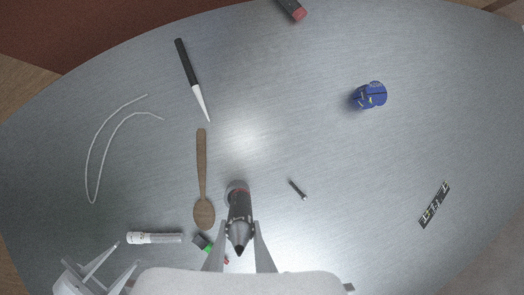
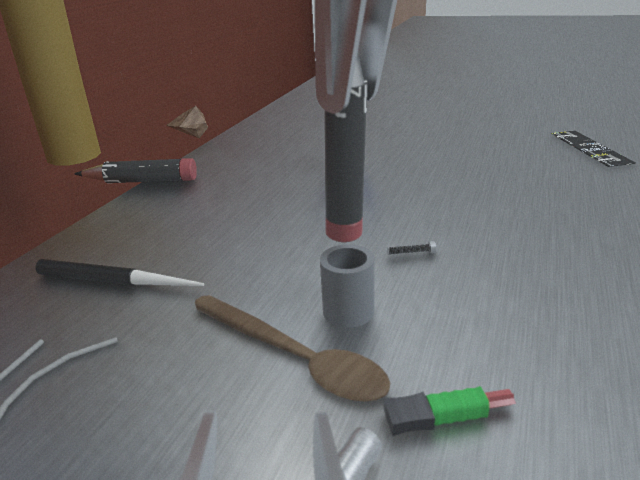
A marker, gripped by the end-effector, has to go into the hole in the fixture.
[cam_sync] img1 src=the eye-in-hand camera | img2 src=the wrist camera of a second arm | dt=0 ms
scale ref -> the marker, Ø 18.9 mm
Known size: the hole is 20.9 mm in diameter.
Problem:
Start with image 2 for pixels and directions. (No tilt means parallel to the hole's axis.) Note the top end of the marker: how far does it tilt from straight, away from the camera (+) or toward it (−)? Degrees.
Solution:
-2°
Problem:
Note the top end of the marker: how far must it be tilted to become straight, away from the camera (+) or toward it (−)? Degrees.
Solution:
2°
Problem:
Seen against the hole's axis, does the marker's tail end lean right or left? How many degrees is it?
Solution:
Right, 2°
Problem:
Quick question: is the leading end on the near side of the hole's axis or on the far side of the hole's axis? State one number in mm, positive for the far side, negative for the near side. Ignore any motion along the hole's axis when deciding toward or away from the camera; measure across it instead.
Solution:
6
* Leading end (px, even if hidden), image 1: (241, 197)
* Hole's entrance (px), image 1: (237, 198)
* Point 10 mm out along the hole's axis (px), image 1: (236, 201)
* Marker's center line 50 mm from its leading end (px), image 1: (240, 216)
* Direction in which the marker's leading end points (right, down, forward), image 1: [-0.08, -0.09, 0.99]
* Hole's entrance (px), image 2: (347, 258)
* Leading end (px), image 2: (343, 233)
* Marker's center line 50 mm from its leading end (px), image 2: (345, 141)
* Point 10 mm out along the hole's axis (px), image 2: (346, 241)
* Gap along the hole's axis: 11 mm
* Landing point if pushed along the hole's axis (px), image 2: (344, 252)
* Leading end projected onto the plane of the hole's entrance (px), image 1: (241, 194)
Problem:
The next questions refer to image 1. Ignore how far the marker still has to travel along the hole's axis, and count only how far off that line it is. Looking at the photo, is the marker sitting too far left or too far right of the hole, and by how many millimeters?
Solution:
Too far right, 4 mm
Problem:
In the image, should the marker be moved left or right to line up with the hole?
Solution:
Left
